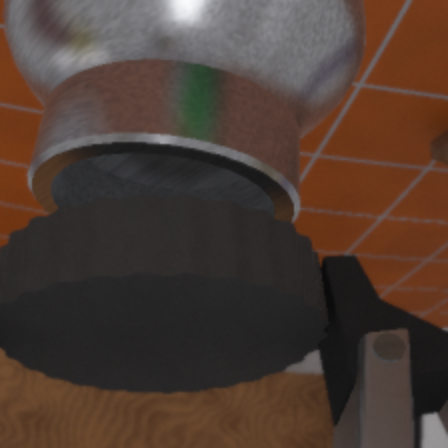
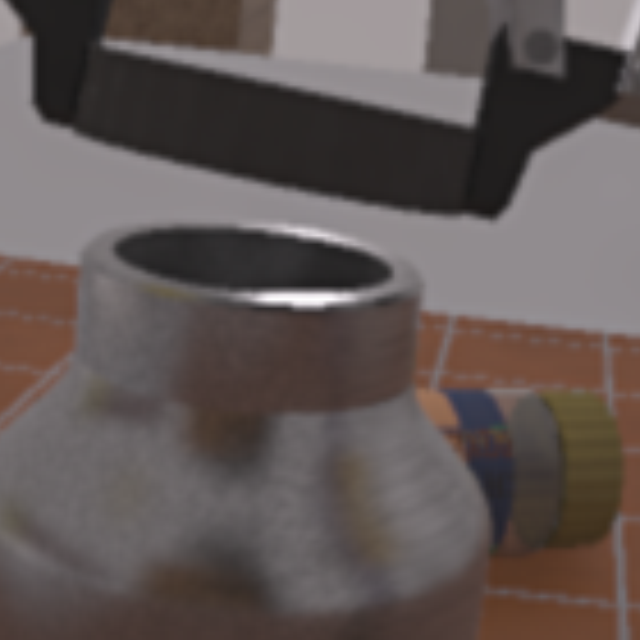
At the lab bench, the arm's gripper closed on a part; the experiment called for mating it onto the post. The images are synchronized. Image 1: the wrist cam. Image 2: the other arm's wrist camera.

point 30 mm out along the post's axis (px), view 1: (137, 388)

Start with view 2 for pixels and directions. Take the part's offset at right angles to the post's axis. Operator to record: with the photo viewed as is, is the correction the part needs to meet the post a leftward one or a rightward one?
Leftward

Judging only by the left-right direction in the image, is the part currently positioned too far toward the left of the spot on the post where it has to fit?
No
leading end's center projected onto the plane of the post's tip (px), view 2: (258, 263)
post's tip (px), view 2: (253, 258)
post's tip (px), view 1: (161, 208)
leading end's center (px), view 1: (157, 280)
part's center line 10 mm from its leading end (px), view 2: (283, 97)
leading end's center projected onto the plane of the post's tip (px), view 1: (166, 215)
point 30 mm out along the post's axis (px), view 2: (274, 30)

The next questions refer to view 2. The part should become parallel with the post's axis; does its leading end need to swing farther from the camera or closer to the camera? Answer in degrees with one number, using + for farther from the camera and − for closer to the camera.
8

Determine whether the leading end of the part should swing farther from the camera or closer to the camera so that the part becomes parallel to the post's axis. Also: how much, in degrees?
8 degrees farther

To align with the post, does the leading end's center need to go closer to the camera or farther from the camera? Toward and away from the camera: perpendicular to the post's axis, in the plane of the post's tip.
farther

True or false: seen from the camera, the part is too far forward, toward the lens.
True

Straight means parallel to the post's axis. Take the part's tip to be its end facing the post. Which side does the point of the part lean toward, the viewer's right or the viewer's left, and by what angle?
The viewer's left, 7°
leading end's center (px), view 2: (266, 174)
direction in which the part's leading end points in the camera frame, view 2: [-0.21, 0.98, -0.02]

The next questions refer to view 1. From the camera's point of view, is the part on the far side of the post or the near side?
The far side

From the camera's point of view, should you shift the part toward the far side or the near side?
The near side
